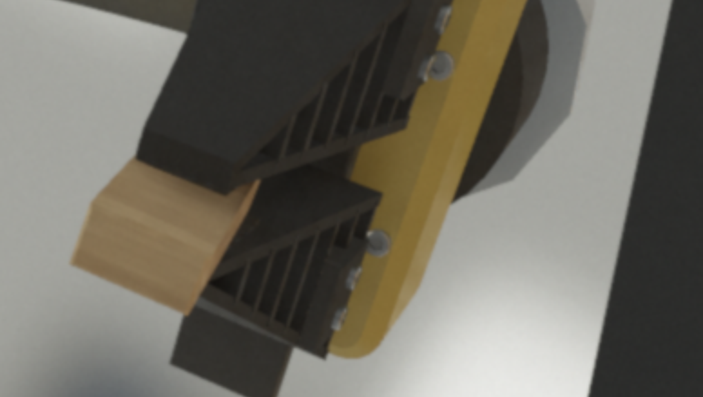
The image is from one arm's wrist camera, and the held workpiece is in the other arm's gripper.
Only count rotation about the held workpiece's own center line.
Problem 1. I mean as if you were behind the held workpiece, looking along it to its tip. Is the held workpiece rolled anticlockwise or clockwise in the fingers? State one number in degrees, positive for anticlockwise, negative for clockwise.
+5
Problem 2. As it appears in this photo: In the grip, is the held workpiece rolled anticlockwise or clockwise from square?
Clockwise
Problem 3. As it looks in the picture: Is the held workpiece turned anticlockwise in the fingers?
No
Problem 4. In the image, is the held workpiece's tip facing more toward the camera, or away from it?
Toward
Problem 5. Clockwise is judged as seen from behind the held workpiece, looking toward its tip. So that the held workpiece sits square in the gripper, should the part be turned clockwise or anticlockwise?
Clockwise
